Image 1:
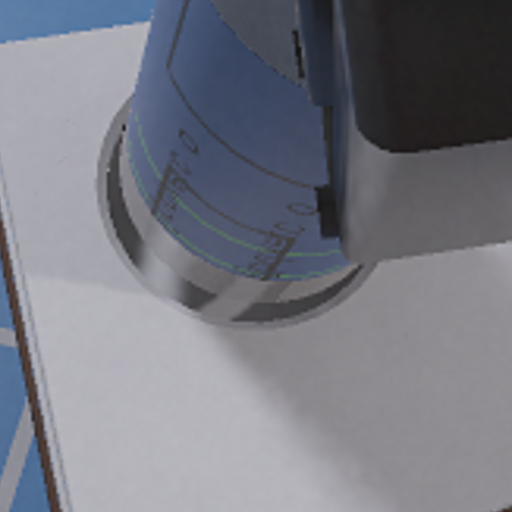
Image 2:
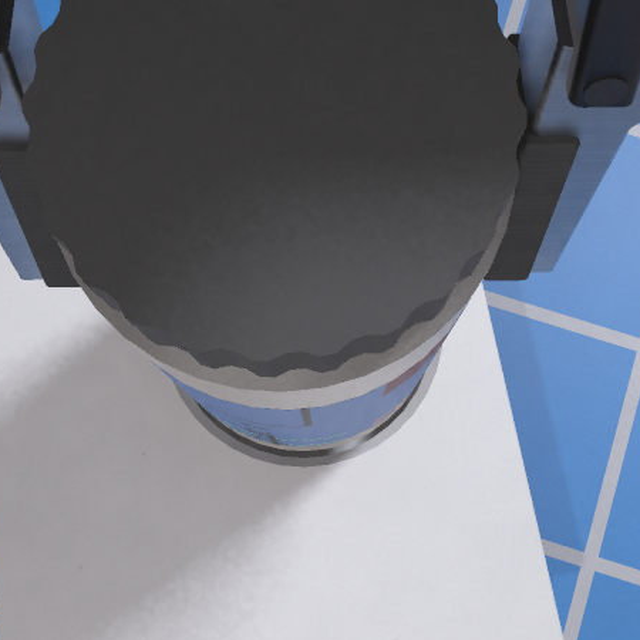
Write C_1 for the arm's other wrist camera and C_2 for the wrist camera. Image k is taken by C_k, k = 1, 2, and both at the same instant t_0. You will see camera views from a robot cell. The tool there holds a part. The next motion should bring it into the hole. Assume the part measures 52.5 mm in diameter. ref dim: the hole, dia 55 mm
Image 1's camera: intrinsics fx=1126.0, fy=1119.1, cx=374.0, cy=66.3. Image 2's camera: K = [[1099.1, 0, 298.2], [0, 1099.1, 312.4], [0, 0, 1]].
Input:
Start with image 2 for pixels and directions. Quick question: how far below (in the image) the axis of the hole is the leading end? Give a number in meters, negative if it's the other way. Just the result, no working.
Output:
0.0005

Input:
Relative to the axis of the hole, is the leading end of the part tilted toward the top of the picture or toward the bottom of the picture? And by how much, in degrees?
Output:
1° up

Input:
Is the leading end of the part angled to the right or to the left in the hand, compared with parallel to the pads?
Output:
Right

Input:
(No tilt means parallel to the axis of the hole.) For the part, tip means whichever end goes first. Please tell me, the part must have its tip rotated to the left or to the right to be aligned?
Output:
To the left.

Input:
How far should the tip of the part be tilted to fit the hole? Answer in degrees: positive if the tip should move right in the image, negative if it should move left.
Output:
-2°
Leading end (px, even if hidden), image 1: (258, 171)
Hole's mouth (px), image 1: (251, 182)
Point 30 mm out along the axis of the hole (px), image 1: (280, 115)
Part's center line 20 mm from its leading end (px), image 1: (280, 130)
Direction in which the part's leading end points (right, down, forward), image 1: [-0.28, 0.44, 0.85]
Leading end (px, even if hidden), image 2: (303, 322)
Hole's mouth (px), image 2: (302, 325)
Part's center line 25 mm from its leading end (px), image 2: (299, 298)
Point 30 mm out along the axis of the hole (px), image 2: (304, 294)
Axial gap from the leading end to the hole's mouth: 0.0054 m
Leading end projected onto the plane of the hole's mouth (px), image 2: (302, 327)
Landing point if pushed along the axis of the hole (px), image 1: (253, 182)

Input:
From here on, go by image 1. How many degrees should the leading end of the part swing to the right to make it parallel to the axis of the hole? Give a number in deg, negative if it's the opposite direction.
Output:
2

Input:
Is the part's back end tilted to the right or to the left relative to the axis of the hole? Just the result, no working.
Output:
Right
